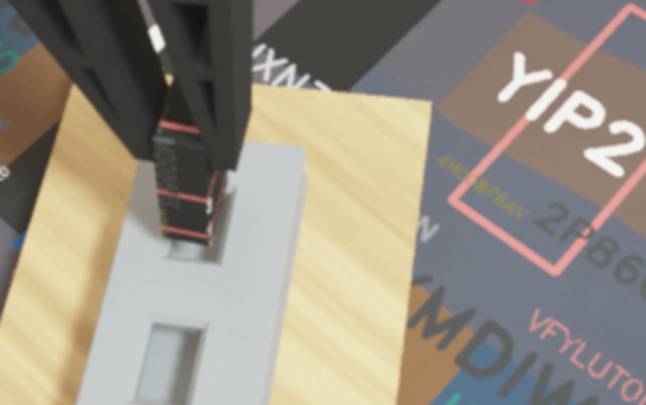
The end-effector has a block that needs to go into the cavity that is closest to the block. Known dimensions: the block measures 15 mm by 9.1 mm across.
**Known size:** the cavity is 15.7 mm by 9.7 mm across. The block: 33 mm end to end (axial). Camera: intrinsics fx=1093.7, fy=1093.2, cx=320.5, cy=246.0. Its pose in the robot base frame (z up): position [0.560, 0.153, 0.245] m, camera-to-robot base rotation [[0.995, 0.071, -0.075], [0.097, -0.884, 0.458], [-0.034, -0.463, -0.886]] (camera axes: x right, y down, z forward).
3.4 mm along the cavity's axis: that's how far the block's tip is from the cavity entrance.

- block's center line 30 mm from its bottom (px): (190, 119)
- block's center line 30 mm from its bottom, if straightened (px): (172, 124)
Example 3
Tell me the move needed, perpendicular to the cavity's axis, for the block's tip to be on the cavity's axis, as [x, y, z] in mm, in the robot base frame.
[0.1, -0.2, 0.0]
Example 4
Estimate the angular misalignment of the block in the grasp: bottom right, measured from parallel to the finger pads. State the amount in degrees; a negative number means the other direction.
-8.5
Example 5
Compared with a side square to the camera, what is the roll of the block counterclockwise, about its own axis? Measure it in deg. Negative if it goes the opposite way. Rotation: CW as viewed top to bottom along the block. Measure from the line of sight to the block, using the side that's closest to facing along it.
-17.4
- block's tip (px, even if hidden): (196, 211)
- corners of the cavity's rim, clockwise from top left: (182, 184), (230, 189), (215, 259), (166, 253)
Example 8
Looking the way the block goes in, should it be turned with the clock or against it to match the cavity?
Against it
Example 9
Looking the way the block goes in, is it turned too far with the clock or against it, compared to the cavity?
With it
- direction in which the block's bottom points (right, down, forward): [-0.07, 0.49, 0.87]
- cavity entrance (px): (198, 220)
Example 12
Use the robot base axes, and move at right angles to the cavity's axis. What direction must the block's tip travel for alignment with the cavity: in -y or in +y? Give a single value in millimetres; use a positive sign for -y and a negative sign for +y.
0.2
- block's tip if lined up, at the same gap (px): (196, 212)
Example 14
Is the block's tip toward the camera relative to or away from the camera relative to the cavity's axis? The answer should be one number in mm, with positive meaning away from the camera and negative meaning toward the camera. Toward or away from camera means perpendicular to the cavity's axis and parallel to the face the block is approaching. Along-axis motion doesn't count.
0.3
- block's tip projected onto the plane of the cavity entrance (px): (198, 219)
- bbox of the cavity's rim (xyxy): [166, 184, 230, 259]
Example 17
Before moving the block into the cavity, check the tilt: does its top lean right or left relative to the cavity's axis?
right
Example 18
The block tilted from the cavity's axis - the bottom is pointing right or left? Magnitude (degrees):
left, 6.1 degrees
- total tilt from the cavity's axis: 6.1 degrees
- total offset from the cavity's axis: 0.3 mm
